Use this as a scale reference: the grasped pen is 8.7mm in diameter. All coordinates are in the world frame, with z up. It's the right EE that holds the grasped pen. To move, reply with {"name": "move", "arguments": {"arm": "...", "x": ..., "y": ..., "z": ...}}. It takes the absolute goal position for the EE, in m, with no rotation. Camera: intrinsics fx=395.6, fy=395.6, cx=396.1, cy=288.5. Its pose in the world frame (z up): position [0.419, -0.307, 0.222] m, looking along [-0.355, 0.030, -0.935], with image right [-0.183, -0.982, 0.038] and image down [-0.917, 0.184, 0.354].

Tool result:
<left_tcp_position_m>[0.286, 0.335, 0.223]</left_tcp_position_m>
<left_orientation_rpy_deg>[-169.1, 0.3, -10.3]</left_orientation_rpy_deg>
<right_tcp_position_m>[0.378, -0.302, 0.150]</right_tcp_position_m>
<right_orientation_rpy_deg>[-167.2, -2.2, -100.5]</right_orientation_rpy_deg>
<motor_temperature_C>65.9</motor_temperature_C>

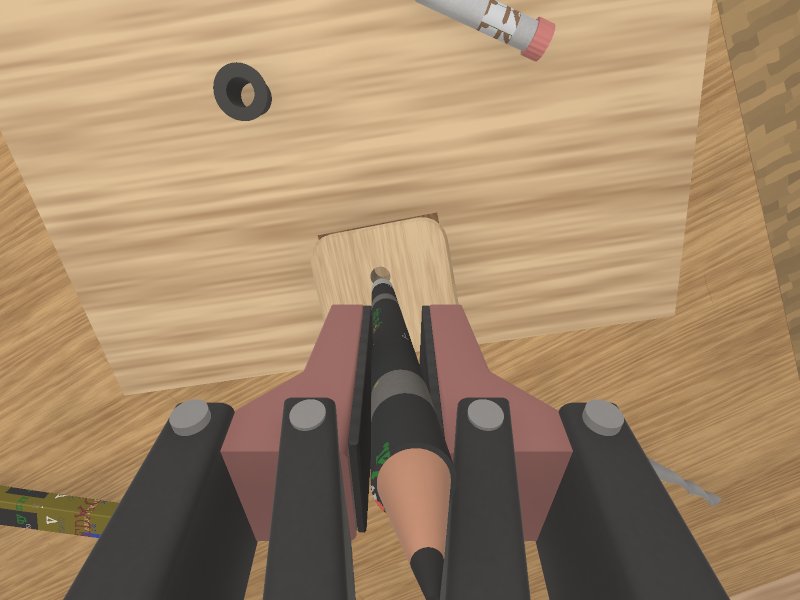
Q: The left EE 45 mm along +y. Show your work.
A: Now at [0.286, 0.335, 0.223]
Move by [0.000, 0.045, 0.000]
x: 0.286 + 0.000 = 0.286
y: 0.335 + 0.045 = 0.380
z: 0.223 + 0.000 = 0.223
Answer: {"name": "move", "arguments": {"arm": "left", "x": 0.286, "y": 0.380, "z": 0.223}}
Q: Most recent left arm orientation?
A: [-169.1, 0.3, -10.3]
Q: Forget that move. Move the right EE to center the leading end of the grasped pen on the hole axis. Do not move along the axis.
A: {"name": "move", "arguments": {"arm": "right", "x": 0.379, "y": -0.300, "z": 0.150}}
